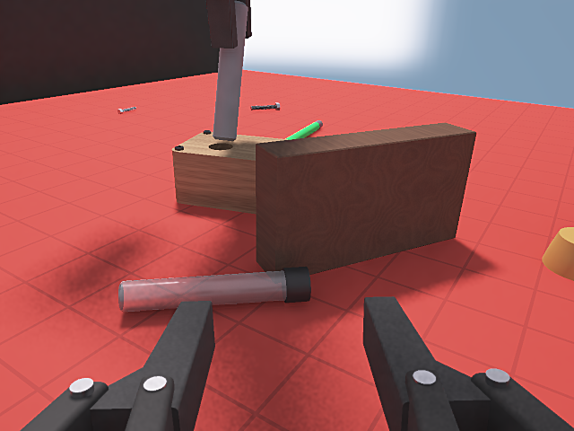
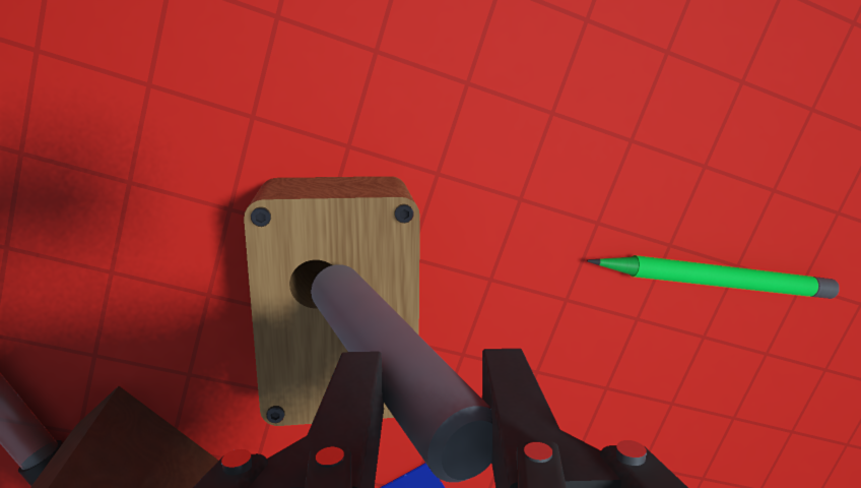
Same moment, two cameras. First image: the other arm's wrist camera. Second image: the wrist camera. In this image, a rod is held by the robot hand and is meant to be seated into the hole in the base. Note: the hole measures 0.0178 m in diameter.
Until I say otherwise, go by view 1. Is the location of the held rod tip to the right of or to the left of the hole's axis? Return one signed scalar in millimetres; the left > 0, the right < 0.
-2.6
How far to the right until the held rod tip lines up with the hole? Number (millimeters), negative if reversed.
-2.6
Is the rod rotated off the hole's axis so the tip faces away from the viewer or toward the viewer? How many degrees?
15 degrees toward
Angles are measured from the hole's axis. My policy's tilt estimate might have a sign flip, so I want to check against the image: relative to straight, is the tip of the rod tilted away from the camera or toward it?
The tip is tilted toward the camera.
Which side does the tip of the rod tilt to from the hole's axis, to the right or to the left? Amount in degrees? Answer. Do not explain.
7 degrees left
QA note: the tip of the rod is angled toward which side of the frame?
Left
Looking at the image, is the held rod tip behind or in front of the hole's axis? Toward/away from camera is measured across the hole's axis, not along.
Behind
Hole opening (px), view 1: x=220, y=146
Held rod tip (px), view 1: x=224, y=140
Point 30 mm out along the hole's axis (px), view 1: x=219, y=104
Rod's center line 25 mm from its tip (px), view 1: x=227, y=105
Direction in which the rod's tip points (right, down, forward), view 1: [-0.11, 0.98, 0.15]
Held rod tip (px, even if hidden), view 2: x=335, y=287
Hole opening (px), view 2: x=316, y=284
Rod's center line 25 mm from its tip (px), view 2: x=358, y=315
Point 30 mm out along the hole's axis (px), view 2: x=312, y=320
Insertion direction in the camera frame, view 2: [-0.15, -0.29, 0.95]
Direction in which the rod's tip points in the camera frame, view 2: [-0.43, -0.28, 0.86]
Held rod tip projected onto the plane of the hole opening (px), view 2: x=335, y=284
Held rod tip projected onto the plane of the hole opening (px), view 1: x=224, y=144
